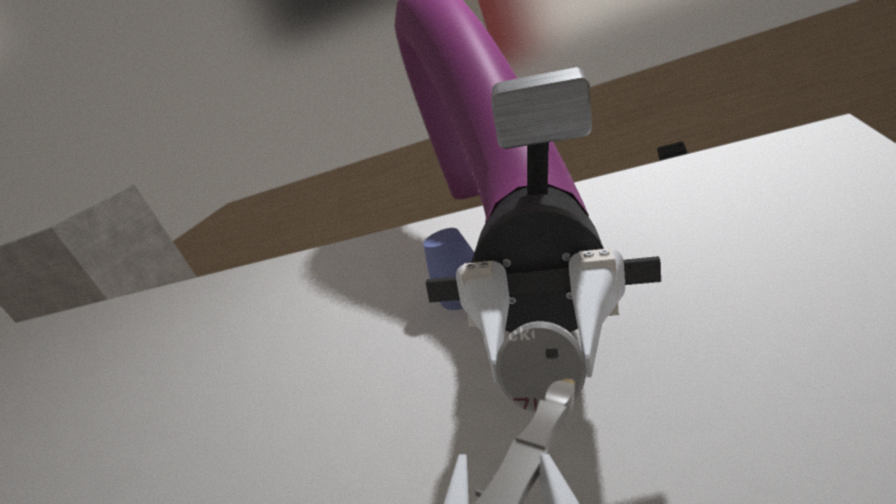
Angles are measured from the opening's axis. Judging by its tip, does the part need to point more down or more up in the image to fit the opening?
down
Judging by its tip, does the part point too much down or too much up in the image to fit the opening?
up
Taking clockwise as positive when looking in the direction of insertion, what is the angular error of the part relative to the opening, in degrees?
12°
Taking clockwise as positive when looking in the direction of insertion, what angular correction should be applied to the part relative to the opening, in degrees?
-12°
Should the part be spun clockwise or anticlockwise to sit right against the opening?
anticlockwise
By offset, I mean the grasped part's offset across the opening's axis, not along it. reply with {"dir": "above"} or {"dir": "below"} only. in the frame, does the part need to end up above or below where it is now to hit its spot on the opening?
{"dir": "above"}
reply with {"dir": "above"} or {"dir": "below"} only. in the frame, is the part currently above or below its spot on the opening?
{"dir": "below"}
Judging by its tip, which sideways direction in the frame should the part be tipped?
Left
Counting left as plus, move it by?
6.3 mm
